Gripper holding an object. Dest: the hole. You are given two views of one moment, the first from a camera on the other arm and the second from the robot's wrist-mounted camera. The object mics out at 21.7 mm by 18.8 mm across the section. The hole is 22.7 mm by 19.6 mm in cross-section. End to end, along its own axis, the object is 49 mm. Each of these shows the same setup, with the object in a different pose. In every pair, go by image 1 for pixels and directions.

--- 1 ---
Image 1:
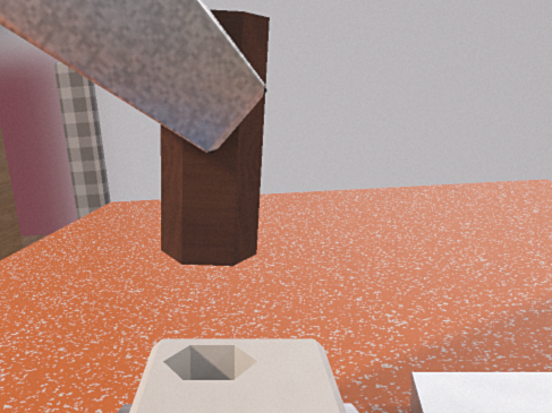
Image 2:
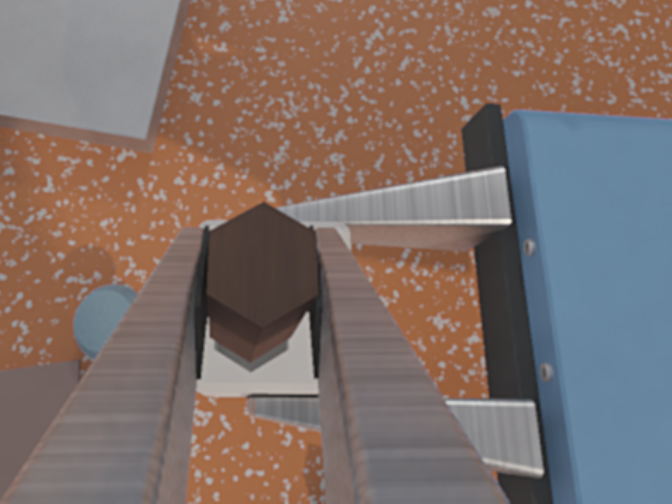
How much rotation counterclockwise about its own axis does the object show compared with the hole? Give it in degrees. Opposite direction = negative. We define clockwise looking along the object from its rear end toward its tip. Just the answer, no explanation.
1

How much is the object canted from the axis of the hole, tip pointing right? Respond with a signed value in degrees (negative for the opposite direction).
-2

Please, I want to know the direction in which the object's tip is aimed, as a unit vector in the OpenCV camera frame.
[-0.05, 0.94, 0.33]

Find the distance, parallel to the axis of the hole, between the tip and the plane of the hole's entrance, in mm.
27 mm

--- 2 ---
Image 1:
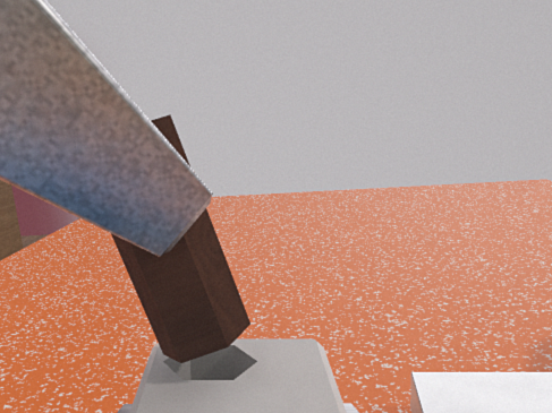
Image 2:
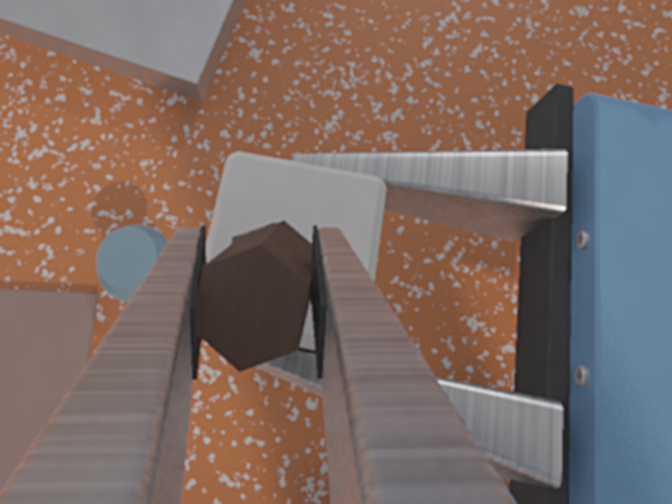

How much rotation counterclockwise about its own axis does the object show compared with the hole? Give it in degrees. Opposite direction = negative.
0

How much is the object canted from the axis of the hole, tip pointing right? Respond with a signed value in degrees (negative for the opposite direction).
20

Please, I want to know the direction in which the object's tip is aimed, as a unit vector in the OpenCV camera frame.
[0.34, 0.91, 0.25]

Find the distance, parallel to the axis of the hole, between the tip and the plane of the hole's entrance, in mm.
7 mm

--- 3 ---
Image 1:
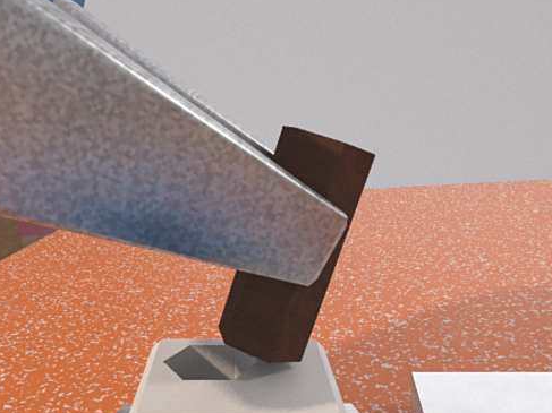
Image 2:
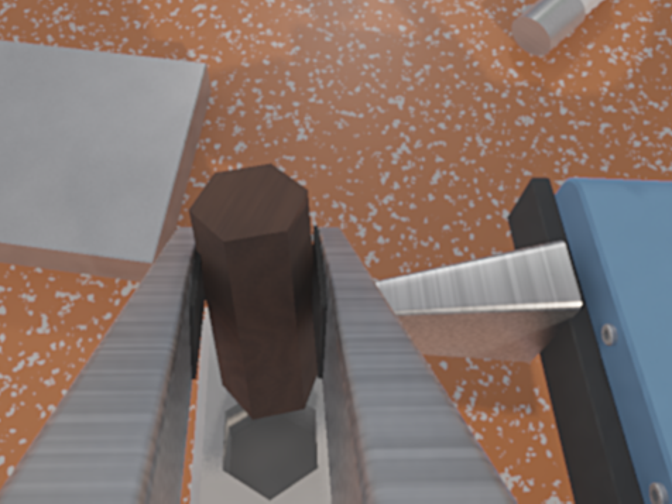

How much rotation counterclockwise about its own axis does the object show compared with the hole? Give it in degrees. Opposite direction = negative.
-20

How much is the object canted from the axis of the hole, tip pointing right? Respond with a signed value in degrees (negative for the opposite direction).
-18

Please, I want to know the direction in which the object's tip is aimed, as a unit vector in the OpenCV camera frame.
[-0.30, 0.93, 0.21]

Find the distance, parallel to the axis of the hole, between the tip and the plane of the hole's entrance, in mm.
5 mm

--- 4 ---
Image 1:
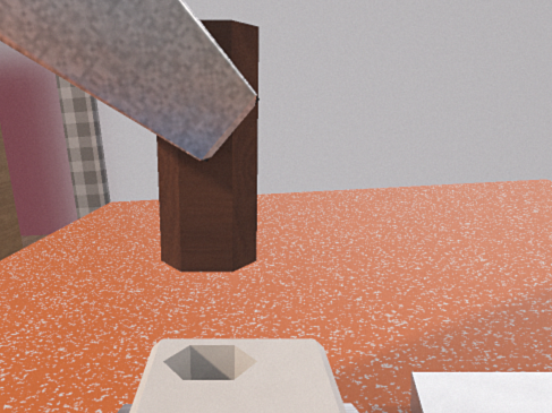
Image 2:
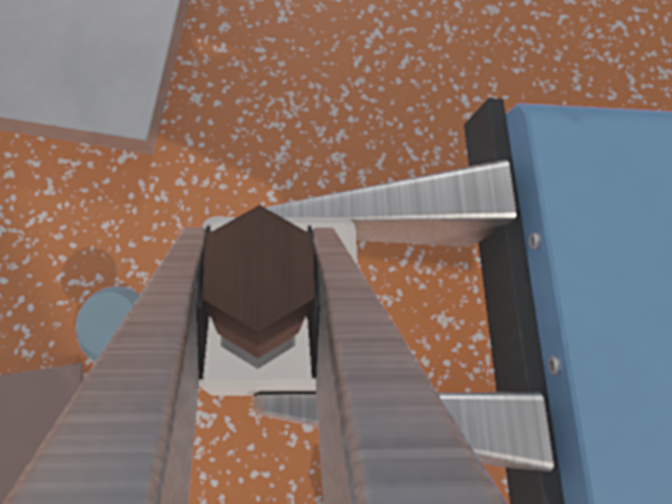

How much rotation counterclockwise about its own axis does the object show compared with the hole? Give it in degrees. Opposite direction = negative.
0

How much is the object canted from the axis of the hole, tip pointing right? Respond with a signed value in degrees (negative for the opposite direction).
0

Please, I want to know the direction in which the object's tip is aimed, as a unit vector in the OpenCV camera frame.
[0.00, 0.96, 0.28]

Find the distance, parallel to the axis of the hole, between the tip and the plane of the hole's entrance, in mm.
25 mm

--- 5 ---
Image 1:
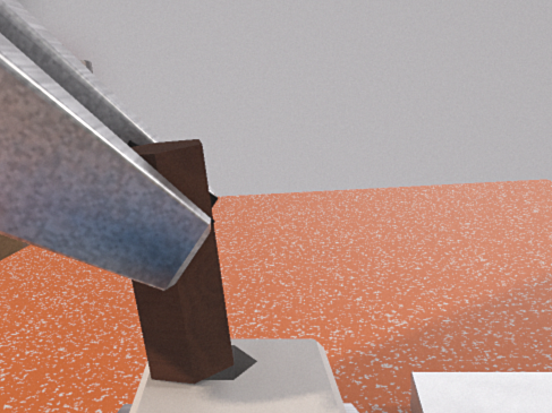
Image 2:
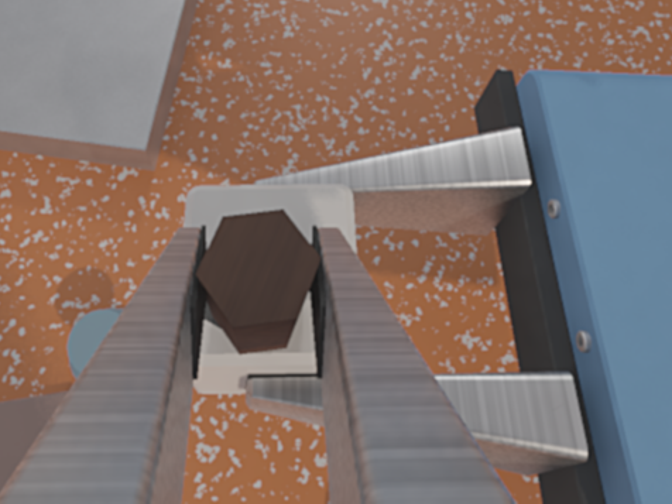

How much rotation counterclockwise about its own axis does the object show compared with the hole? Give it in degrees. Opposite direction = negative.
-23

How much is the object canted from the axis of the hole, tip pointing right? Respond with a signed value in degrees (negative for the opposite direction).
7

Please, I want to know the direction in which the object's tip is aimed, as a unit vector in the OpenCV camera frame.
[0.12, 0.94, 0.33]

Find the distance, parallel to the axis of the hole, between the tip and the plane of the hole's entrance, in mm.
2 mm
